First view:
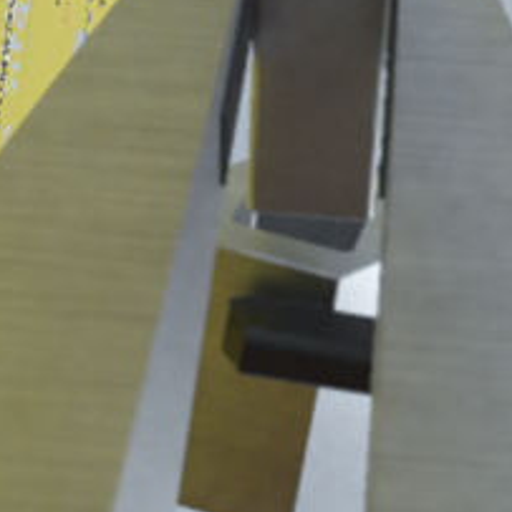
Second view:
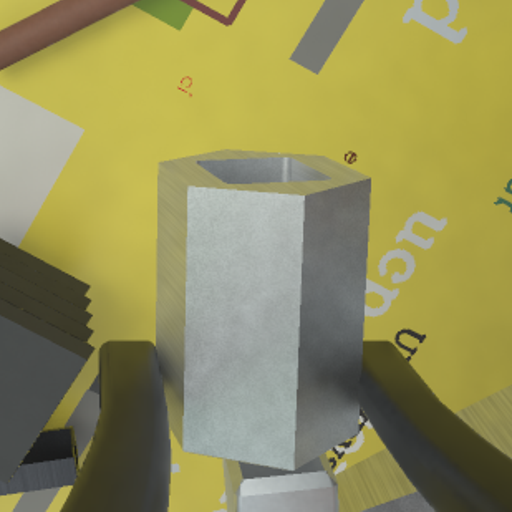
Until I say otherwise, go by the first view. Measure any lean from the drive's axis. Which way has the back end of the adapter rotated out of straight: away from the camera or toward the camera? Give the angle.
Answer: Toward the camera, 7°

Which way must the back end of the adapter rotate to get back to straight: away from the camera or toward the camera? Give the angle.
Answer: Away from the camera, 7°

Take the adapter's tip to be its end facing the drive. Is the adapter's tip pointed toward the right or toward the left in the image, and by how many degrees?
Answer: Toward the right, 6°

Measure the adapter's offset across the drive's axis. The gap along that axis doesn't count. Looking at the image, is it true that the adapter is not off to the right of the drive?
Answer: Yes

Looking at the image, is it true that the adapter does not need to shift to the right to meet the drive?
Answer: No

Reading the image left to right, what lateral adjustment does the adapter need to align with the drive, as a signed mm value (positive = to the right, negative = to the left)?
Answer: +1 mm

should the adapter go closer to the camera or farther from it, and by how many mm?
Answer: closer to the camera, 2 mm

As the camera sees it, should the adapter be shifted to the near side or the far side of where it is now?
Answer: the near side

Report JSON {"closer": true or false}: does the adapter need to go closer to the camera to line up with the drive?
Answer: {"closer": true}
